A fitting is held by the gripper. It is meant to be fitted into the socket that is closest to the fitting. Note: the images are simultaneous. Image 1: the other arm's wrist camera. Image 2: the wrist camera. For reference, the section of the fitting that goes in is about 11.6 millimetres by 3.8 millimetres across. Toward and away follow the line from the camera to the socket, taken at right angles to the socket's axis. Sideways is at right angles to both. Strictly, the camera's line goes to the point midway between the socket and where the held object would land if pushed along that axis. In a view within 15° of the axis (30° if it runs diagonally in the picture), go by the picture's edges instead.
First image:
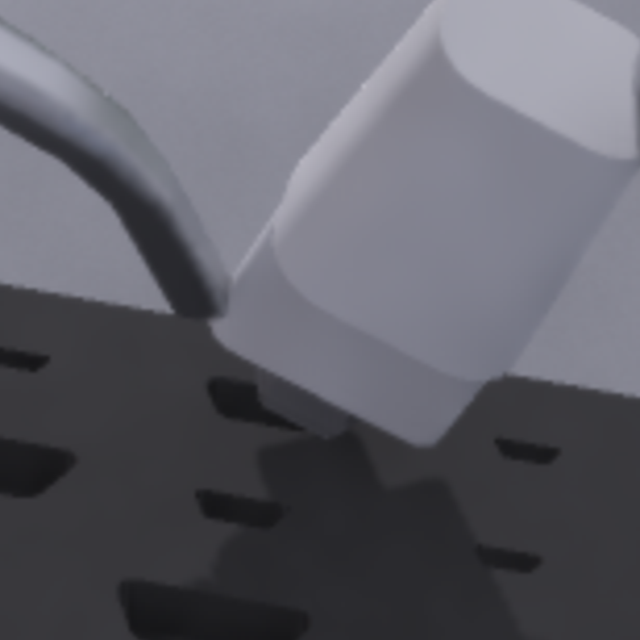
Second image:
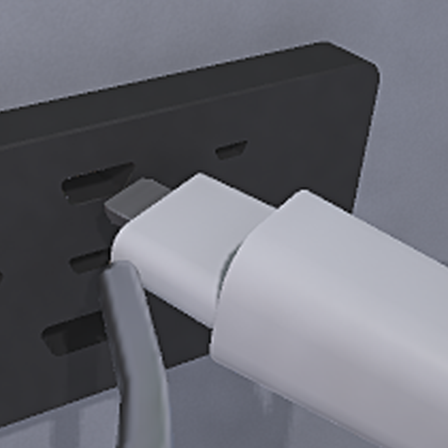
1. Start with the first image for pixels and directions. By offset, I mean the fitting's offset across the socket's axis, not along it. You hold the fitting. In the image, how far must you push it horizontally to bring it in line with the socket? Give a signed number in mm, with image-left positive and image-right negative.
+2.9 mm

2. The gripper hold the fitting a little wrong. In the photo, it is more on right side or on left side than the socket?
Right side

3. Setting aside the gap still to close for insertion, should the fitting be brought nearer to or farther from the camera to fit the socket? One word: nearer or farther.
farther

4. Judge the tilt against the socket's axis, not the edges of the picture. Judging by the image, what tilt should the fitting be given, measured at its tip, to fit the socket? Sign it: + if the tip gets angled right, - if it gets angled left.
21.2°

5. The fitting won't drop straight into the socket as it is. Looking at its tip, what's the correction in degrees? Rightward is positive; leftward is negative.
+21.2°

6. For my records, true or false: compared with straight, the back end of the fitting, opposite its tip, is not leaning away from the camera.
True

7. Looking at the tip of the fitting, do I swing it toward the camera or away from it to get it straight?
Toward
